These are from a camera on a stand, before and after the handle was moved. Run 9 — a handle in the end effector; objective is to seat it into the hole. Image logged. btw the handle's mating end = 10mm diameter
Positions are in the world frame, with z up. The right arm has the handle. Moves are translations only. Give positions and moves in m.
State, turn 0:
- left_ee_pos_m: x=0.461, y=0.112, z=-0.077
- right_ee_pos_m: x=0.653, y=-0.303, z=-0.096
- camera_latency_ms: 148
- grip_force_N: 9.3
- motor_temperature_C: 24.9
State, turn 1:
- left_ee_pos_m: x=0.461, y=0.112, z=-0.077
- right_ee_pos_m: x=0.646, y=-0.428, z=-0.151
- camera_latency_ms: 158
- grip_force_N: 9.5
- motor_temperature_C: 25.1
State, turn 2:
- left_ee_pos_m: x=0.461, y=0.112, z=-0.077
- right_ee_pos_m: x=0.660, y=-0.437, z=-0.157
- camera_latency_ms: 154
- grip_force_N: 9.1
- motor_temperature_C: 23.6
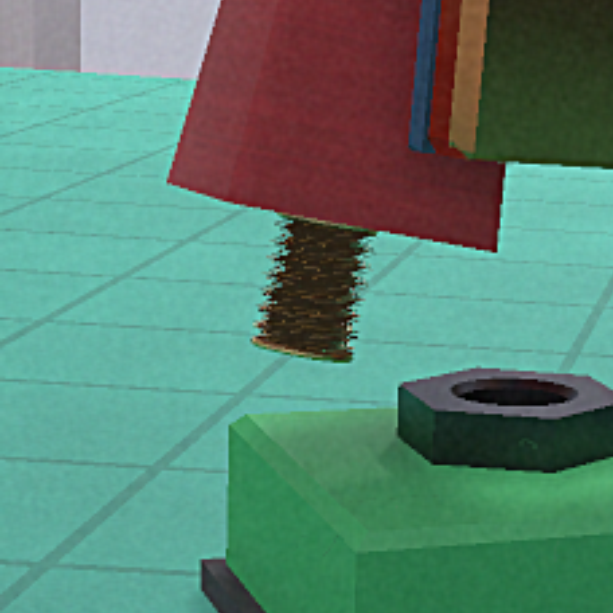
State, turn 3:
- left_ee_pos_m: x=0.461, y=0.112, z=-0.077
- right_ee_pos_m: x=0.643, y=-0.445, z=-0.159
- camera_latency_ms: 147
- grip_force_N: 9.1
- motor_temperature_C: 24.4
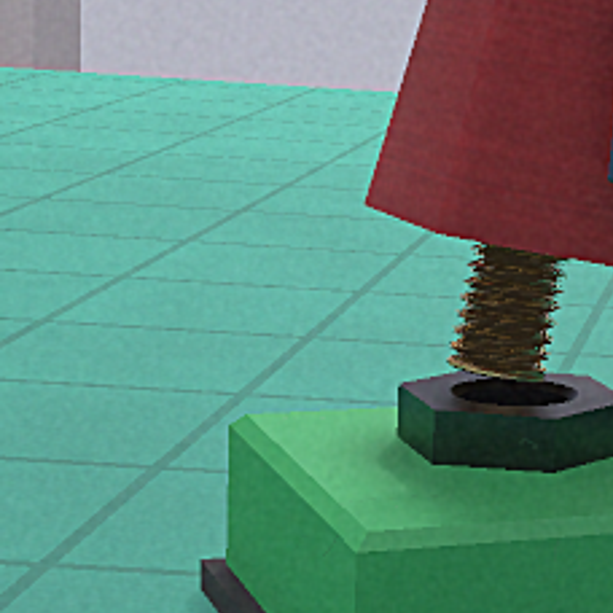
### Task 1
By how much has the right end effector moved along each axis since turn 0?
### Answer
x=-0.010, y=-0.142, z=-0.063
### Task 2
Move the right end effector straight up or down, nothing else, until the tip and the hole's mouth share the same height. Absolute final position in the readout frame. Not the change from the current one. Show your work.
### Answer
Now at x=0.643, y=-0.445, z=-0.159
Move by x=0.000, y=0.000, z=-0.001
x: 0.643 + 0.000 = 0.643
y: -0.445 + 0.000 = -0.445
z: -0.159 - 0.001 = -0.160
So: x=0.643, y=-0.445, z=-0.160
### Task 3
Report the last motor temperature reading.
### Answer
24.4 C
